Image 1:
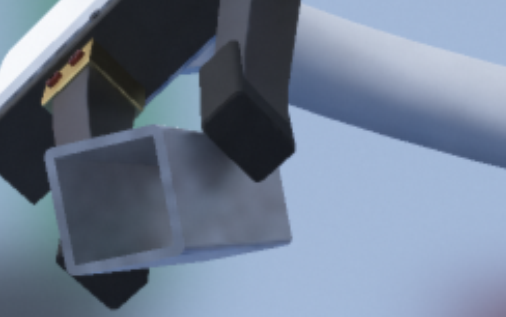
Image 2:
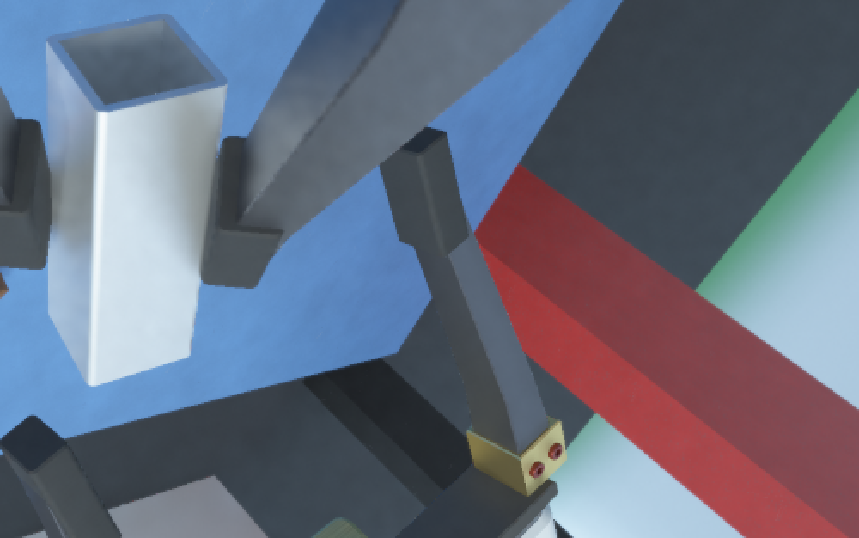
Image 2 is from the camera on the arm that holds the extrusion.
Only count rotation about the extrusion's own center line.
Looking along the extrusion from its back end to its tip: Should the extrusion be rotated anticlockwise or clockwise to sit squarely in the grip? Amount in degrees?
Clockwise, 28.6 degrees
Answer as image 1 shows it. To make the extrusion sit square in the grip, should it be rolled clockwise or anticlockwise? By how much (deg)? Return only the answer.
Anticlockwise, 28.6 degrees
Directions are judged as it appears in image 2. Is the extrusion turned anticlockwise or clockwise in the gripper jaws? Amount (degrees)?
Anticlockwise, 28.6 degrees
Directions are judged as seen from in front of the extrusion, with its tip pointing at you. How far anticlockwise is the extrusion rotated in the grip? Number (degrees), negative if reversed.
-28.6
